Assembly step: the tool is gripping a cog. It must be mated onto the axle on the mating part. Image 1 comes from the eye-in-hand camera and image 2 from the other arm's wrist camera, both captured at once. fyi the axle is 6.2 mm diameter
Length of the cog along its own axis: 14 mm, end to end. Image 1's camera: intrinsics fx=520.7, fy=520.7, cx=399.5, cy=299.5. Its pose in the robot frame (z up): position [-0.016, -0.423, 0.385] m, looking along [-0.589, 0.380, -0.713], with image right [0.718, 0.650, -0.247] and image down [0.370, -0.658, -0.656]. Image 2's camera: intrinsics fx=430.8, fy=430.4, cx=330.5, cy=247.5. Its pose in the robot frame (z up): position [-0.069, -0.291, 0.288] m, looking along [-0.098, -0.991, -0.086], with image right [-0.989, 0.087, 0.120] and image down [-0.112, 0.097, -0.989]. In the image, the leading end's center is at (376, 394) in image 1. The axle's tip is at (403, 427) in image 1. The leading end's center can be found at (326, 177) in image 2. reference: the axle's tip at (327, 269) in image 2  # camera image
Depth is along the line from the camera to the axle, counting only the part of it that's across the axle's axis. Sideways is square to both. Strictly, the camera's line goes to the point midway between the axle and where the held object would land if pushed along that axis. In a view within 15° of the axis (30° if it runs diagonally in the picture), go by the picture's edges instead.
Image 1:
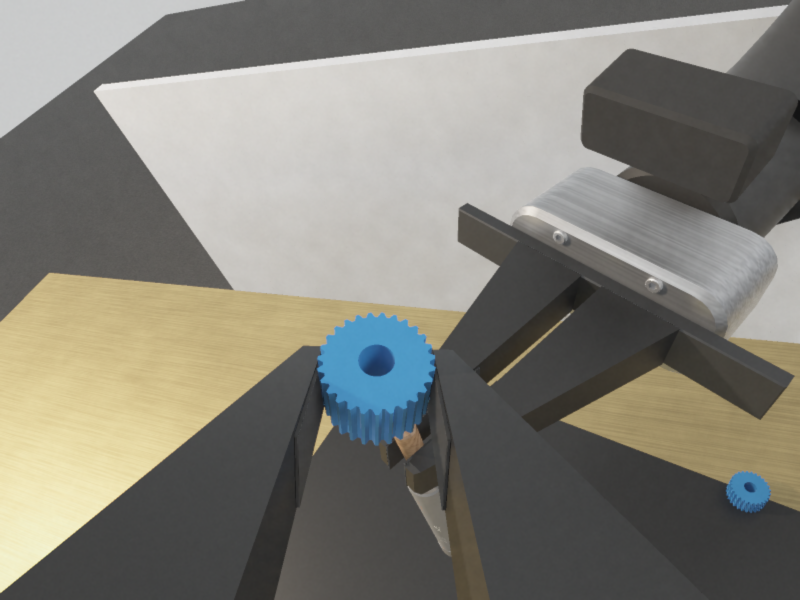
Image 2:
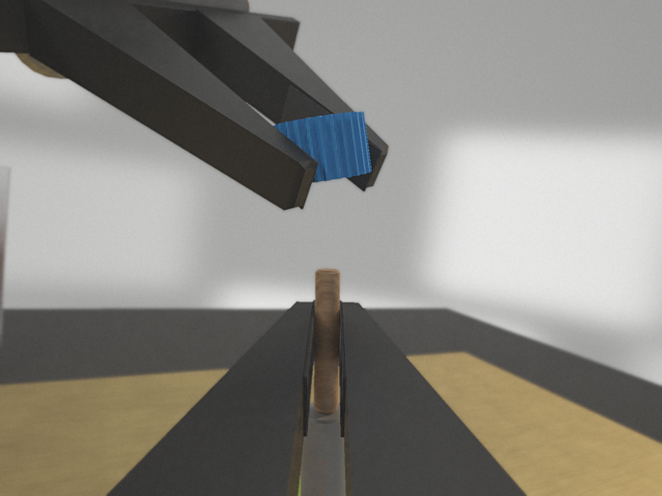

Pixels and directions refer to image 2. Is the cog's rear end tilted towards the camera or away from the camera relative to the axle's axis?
towards
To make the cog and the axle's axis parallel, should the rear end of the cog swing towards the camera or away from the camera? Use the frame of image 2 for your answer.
away
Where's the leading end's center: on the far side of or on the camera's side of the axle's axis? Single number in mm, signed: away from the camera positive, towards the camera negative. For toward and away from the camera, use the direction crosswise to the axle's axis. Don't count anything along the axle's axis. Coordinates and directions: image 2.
2.7
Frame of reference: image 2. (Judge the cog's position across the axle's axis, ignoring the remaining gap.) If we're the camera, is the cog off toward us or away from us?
away from us
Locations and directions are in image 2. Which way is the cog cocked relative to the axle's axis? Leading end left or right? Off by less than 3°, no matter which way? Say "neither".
right
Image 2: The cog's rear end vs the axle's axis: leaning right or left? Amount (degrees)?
left, 9°
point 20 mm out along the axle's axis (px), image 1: (386, 389)
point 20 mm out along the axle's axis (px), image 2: (328, 186)
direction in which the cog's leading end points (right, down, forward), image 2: [0.15, 0.96, 0.23]
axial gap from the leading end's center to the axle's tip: 22.4 mm
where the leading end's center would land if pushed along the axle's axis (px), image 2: (325, 268)
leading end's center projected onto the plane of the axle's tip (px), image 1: (397, 436)
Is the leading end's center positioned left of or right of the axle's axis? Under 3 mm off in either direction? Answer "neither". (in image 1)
neither
